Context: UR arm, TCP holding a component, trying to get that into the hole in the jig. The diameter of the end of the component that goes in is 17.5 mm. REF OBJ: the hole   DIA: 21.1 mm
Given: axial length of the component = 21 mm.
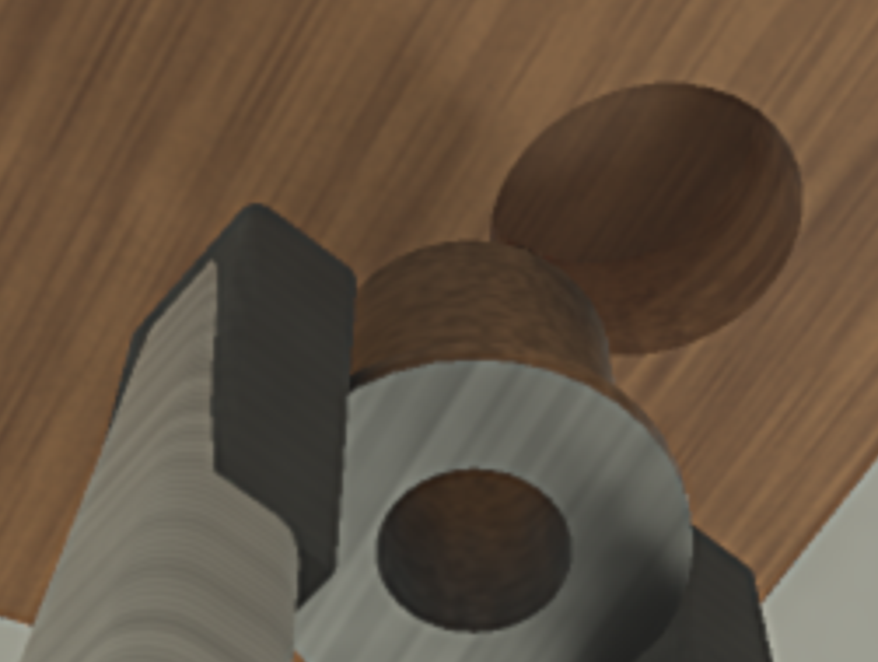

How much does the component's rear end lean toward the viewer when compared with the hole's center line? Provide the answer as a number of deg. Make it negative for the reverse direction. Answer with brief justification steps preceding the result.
Leading end at (469,367)
20 mm back along its center line: (473,545)
If it were straight, that would be at (527,579)
The difference has a component of 45.3 px toward the viewer
At about 13.73 px/mm, that's 45.3 / 13.73 = 3.3 mm
Its rear end leans asin(3.3 / 20) = 9° that way, so its leading end points away from the viewer
Answer: +9

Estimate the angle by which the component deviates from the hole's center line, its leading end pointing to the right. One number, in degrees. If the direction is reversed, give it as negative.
+6

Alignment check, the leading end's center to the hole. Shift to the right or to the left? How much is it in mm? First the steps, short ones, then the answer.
Leading end at (469,367), hole at (647,225)
Gap along the axis ≈ 10.3 mm
Pushed straight in, it lands at (443,276)
Its miss has a component of 209.2 px to the left
Scale that way ≈ 15.27 px/mm
Offset = 209.2 / 15.27 = 13.7 mm
Answer: 13.7 mm right
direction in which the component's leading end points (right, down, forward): [0.00, -0.49, 0.87]
